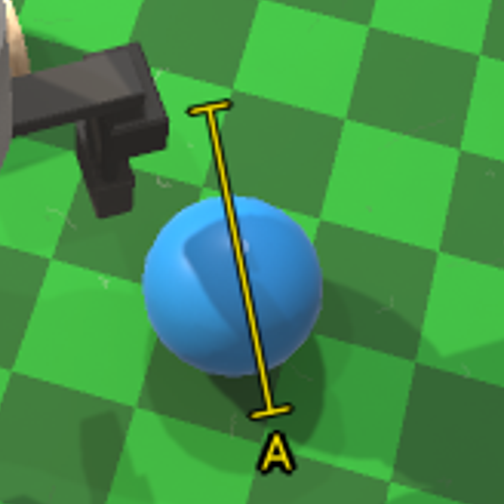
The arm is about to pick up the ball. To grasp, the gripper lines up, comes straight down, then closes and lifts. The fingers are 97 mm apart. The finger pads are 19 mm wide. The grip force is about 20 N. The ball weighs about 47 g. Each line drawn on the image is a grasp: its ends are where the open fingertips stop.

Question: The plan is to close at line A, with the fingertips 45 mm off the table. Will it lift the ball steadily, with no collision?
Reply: No.
